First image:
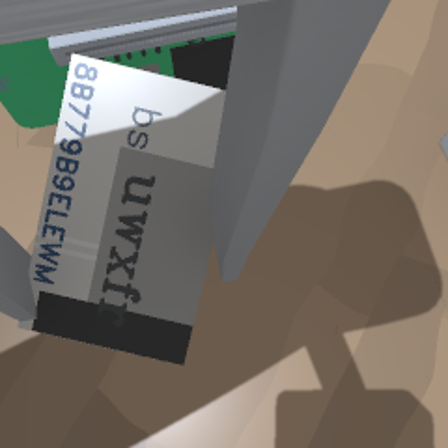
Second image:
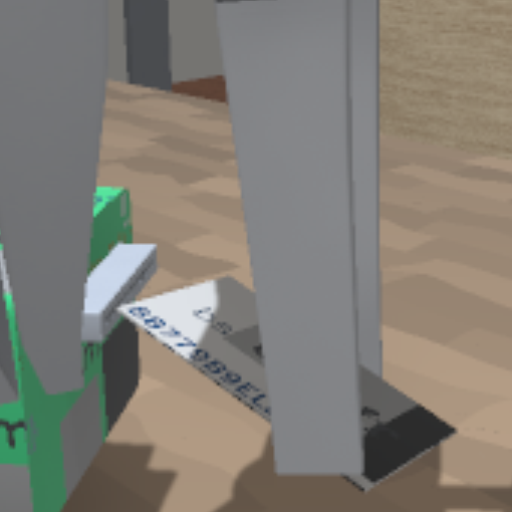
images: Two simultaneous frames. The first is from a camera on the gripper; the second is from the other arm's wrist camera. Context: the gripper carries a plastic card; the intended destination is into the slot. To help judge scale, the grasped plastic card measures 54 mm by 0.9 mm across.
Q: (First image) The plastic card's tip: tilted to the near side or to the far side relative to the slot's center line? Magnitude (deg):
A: near side, 23.0 degrees
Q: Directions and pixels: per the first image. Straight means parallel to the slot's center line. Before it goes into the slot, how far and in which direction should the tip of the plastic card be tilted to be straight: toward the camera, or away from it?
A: 23.0° away from the camera
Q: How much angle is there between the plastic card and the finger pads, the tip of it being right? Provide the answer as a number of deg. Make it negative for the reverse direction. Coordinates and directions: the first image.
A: 23.7
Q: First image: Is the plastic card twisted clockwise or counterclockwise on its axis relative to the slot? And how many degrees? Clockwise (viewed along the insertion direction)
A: clockwise, 2.6 degrees
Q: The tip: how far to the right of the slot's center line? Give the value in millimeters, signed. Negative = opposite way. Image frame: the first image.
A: 0.0
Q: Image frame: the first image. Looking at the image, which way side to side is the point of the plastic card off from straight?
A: Right
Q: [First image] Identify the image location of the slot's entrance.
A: (152, 38)
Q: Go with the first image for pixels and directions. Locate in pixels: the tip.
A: (160, 74)
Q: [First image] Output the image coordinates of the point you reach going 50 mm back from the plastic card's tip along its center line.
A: (125, 236)
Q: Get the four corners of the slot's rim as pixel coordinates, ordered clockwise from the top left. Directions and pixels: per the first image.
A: (67, 53), (236, 19), (236, 23), (69, 57)
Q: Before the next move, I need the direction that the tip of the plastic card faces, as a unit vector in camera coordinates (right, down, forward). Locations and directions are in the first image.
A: [0.23, -0.97, -0.11]
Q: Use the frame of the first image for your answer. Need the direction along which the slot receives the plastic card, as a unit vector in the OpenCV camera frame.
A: [-0.20, -0.94, 0.27]
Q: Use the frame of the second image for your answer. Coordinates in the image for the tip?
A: (175, 291)
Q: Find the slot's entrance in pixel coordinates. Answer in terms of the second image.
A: (131, 289)
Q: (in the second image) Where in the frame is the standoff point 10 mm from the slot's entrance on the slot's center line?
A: (164, 291)
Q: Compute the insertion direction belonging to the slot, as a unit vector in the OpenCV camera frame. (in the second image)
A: [-0.98, -0.05, 0.21]
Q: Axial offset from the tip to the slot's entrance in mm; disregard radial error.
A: 13.5 mm
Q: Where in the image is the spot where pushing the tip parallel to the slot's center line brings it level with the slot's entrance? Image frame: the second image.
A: (131, 289)
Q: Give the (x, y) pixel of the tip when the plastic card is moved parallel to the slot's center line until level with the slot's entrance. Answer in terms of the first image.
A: (152, 38)
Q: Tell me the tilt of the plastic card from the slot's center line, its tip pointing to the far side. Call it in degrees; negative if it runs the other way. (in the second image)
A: 18.0
